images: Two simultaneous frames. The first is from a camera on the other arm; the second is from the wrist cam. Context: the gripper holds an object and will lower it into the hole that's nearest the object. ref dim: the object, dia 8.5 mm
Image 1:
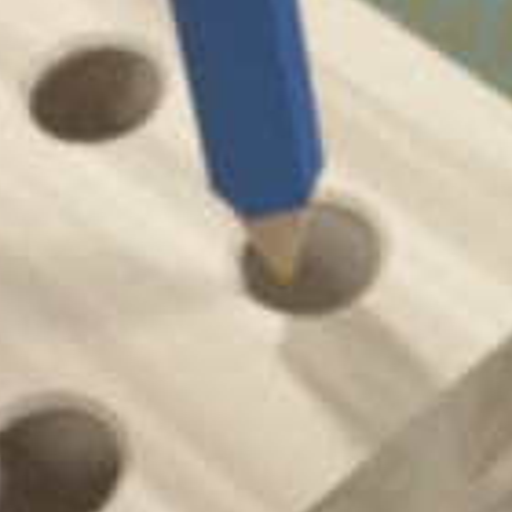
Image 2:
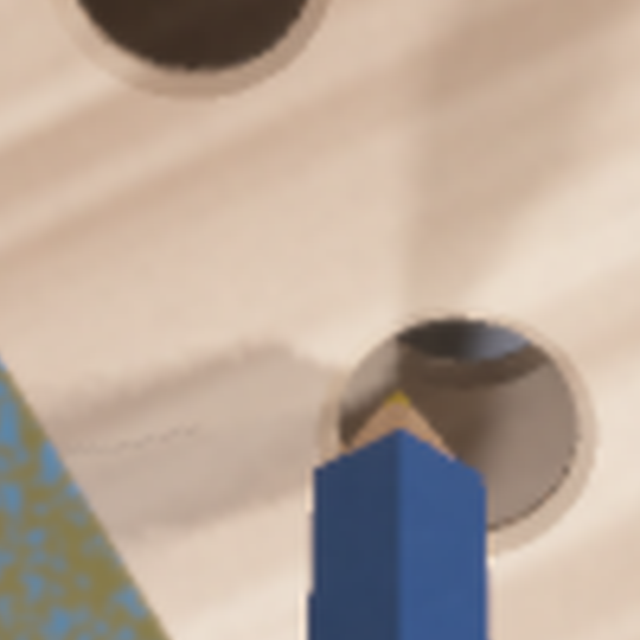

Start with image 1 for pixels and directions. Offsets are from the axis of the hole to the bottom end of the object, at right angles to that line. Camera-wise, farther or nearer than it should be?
Nearer
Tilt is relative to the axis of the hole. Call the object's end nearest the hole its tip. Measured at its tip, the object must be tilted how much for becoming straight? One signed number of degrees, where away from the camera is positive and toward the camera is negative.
+2°
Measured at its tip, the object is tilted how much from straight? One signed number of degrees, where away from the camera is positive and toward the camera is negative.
-2°
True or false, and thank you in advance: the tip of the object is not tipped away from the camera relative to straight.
True
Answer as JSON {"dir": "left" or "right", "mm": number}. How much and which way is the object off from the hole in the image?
{"dir": "left", "mm": 2}
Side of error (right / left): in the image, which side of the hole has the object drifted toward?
Left
